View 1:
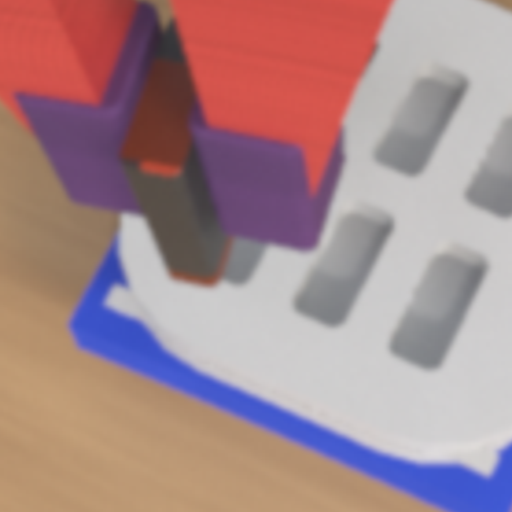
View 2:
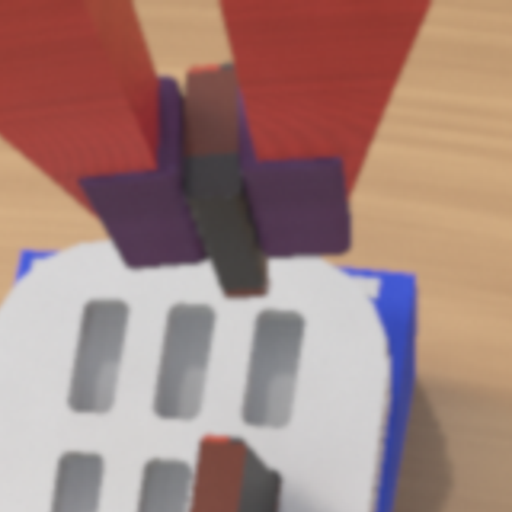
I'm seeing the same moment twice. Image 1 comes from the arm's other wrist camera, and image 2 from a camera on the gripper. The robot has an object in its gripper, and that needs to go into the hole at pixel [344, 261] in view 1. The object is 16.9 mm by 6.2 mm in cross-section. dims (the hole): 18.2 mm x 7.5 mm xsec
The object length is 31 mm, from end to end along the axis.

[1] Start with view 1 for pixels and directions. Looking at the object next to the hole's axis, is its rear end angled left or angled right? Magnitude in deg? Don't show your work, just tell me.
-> Left, 4 degrees
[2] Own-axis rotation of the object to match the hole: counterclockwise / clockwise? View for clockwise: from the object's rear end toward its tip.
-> Clockwise
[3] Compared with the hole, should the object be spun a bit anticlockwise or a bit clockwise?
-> clockwise
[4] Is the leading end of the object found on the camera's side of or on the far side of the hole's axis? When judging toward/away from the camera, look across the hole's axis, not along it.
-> Camera's side
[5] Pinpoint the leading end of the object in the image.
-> (213, 217)
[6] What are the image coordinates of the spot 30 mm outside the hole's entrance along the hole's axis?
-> (355, 161)
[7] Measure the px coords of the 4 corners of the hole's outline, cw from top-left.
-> (347, 194), (399, 217), (340, 331), (287, 308)
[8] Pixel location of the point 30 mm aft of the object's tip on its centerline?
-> (176, 95)
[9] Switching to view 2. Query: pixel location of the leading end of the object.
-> (245, 239)
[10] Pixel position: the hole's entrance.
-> (184, 360)
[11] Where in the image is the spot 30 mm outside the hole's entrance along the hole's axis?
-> (130, 298)
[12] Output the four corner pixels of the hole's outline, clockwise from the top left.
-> (169, 302), (217, 305), (199, 421), (150, 417)
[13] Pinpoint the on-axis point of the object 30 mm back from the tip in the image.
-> (213, 131)
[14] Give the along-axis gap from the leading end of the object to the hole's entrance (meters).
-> 0.0247 m
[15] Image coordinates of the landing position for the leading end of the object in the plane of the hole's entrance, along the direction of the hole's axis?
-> (274, 298)
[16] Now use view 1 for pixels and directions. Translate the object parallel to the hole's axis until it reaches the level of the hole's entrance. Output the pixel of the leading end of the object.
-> (222, 294)
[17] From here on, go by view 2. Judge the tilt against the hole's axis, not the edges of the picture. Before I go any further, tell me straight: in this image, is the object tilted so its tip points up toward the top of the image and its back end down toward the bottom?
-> No
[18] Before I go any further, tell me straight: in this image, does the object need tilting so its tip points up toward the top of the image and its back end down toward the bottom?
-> Yes
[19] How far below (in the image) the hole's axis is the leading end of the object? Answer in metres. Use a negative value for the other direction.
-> -0.0092
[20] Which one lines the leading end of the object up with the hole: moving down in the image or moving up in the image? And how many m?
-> Down, 0.0092 m
